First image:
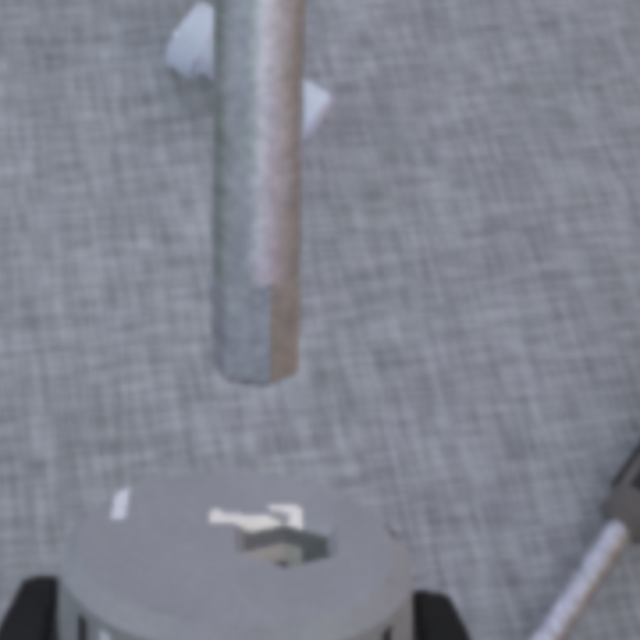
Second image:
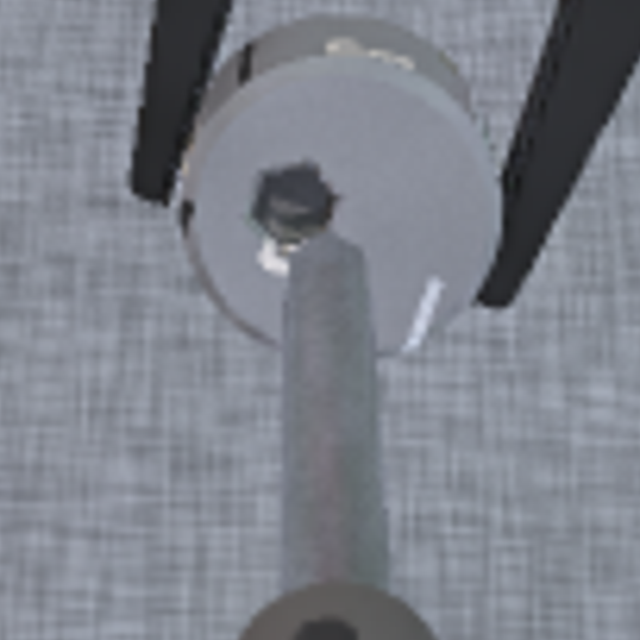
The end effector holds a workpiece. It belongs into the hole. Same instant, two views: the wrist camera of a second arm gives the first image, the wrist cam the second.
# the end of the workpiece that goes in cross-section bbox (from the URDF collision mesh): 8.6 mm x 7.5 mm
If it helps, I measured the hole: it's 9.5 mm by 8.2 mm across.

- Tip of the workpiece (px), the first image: [254, 371]
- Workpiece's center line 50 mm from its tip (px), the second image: [333, 482]
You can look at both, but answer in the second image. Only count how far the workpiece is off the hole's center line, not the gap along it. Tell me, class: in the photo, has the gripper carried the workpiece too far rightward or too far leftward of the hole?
It has carried it too far rightward.
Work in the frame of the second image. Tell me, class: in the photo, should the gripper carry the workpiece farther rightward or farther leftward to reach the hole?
It should carry it farther leftward.
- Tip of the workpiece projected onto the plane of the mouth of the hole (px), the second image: [325, 212]
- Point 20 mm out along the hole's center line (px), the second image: [293, 275]
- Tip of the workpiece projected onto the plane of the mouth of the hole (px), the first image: [252, 541]
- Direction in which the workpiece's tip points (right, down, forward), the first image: [-0.01, 0.99, 0.12]
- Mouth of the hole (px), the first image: [285, 538]
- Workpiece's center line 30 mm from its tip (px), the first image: [258, 64]
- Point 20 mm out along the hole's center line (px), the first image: [288, 341]
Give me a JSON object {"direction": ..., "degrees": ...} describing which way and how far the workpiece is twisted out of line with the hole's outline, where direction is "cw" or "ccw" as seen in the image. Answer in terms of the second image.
{"direction": "ccw", "degrees": 18}
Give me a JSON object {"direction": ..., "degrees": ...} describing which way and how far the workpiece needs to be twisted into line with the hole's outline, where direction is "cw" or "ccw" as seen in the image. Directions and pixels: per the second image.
{"direction": "cw", "degrees": 18}
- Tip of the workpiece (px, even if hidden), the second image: [327, 269]
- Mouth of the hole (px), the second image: [294, 209]
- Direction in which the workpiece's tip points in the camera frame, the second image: [0.03, -0.17, 0.98]
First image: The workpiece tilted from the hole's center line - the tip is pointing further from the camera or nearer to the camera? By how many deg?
0°
